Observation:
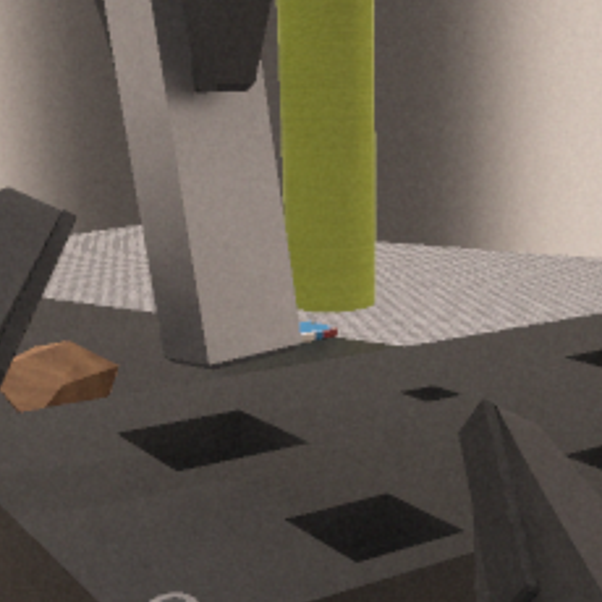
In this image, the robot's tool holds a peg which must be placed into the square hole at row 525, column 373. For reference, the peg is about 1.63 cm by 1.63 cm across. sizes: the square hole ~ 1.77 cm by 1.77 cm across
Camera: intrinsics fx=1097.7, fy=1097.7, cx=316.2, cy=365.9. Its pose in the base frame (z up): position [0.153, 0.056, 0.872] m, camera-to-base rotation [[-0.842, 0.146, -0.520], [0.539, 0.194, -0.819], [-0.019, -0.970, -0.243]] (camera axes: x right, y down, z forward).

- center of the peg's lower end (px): [232, 357]
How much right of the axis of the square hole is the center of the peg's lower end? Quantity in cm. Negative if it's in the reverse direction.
-2.0
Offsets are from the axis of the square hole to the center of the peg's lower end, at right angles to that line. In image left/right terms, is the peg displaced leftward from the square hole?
Yes
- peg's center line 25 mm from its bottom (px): [208, 198]
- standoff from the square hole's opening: 1.7 cm
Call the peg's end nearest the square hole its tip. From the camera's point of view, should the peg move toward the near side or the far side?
Toward the near side.
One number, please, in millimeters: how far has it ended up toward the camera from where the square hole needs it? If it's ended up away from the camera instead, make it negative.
-30 mm
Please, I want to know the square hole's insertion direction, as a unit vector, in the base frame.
[0.00, 0.00, -1.00]
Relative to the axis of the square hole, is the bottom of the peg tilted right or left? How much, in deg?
7° right
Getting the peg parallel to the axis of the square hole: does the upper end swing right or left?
right
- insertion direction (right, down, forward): [0.02, 0.97, 0.24]
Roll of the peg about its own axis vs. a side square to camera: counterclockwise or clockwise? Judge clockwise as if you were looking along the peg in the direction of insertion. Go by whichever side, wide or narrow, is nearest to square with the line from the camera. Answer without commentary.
counterclockwise
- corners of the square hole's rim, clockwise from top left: [283, 519], [387, 492], [465, 531], [356, 562]
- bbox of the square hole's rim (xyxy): [283, 492, 465, 562]
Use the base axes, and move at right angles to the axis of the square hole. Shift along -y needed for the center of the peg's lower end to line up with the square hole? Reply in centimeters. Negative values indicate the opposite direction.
-3.6
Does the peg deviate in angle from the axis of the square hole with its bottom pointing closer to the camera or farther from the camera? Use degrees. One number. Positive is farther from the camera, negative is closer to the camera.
-4
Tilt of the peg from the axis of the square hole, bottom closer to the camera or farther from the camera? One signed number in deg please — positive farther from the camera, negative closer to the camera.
-4
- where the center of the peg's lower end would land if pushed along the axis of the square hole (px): [236, 457]
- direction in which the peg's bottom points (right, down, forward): [0.14, 0.97, 0.18]
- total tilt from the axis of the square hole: 8°
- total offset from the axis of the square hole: 3.6 cm
